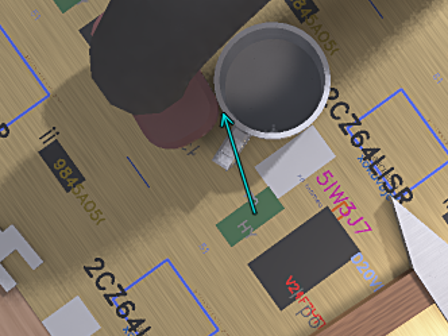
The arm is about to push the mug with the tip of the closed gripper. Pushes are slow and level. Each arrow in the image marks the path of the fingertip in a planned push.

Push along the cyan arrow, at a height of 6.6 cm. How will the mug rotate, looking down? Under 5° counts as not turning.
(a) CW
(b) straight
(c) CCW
a

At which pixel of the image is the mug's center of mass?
[268, 91]

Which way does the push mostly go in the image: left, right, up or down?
up

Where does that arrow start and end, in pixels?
From [254, 213] to [223, 114]
